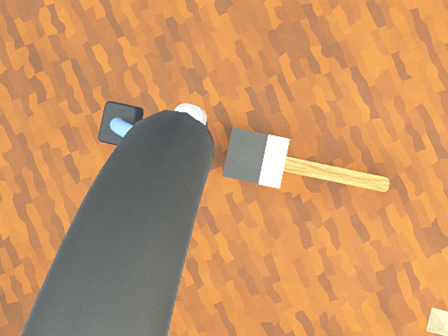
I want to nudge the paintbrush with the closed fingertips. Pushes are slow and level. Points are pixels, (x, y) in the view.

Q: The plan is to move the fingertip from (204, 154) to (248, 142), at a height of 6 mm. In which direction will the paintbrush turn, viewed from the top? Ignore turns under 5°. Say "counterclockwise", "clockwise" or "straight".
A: clockwise
